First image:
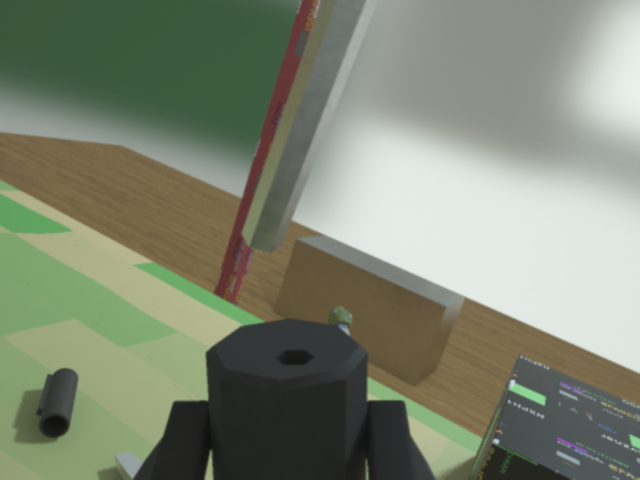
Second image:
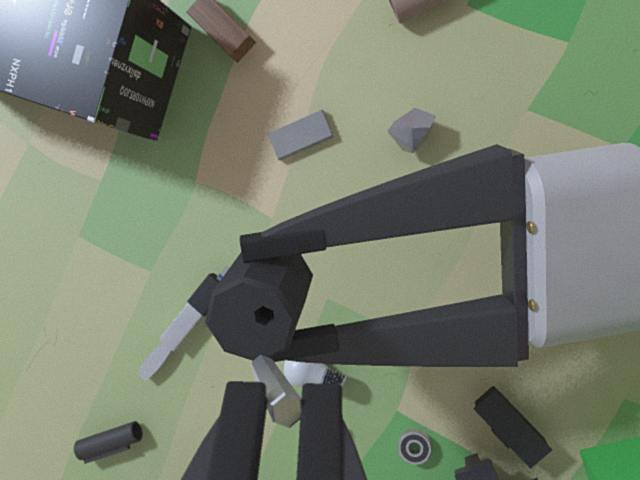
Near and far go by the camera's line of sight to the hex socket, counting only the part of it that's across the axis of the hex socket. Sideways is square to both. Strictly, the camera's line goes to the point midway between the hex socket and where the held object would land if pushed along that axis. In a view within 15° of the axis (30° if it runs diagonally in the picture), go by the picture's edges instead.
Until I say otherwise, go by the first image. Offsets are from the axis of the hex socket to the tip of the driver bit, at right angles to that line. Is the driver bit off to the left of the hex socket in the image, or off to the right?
It's off to the left.

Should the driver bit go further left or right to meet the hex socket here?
right

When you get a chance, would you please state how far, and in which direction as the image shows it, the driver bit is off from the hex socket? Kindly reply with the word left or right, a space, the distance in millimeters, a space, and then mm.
left 6.3 mm

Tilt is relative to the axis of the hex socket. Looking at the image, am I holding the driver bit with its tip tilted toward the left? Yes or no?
Yes

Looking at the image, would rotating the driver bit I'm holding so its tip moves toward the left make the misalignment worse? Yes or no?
Yes

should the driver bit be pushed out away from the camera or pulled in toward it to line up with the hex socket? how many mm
pushed out away from the camera, 3.8 mm

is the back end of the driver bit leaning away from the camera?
no

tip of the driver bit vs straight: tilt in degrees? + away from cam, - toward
+22°

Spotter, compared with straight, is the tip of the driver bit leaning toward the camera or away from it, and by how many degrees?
Away from the camera, 22°
